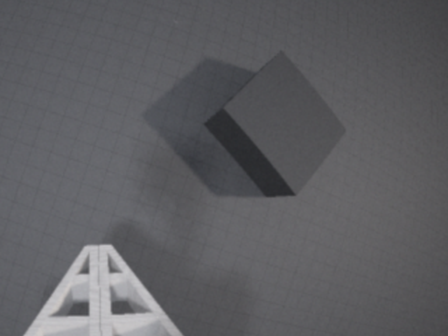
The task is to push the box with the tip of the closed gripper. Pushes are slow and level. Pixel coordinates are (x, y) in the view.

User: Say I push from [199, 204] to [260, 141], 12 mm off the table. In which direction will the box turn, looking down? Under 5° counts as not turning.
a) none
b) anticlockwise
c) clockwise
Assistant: a
